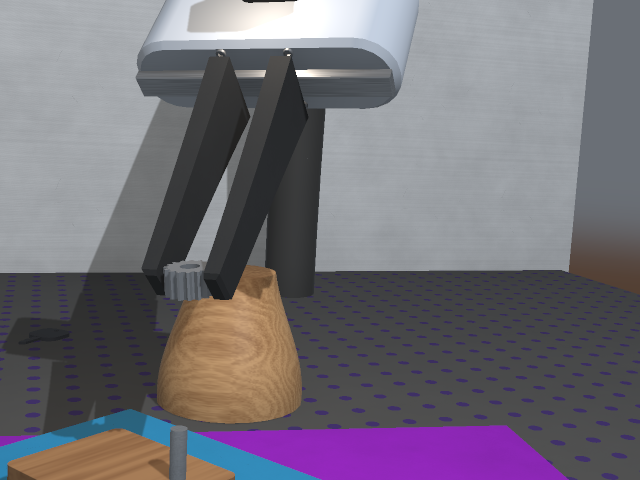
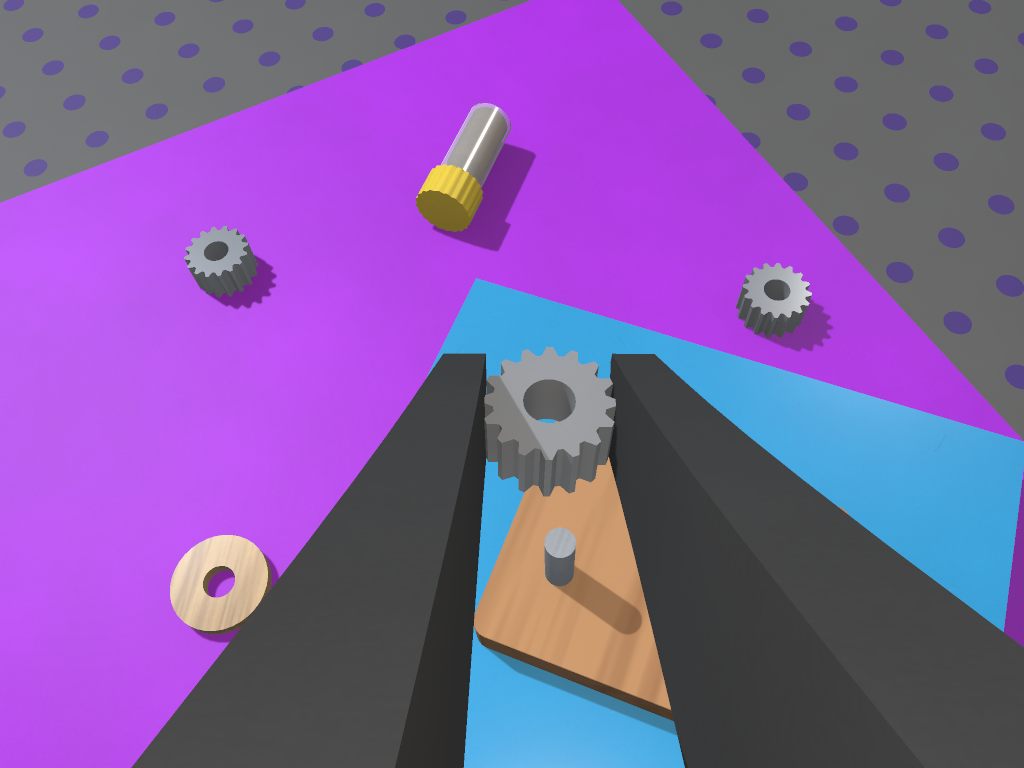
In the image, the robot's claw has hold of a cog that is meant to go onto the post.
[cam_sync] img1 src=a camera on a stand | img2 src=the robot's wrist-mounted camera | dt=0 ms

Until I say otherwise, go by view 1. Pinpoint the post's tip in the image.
(178, 428)

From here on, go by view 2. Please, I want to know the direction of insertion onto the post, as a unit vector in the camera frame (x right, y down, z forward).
[0.04, 0.49, 0.87]

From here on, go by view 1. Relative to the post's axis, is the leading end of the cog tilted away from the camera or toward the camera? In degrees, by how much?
Away, 4°

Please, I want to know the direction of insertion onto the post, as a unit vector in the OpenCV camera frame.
[-0.05, 0.99, 0.14]

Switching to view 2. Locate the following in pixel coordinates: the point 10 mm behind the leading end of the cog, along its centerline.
(549, 406)

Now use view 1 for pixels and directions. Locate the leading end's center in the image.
(191, 293)

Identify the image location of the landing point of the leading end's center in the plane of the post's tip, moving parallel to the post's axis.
(187, 428)

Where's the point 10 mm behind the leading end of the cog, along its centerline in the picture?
(190, 270)

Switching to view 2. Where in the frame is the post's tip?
(560, 542)

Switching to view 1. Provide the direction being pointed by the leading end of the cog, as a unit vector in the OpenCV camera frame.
[0.01, 0.98, 0.22]

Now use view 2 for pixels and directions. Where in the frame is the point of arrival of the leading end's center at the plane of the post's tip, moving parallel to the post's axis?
(548, 551)

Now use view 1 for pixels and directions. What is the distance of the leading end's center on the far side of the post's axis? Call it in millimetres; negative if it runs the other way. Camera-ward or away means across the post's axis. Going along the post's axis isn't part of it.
0.6

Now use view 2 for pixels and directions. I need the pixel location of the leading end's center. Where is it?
(547, 439)

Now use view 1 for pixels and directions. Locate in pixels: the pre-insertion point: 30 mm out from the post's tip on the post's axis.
(181, 358)

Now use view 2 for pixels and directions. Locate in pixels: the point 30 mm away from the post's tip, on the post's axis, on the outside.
(561, 491)
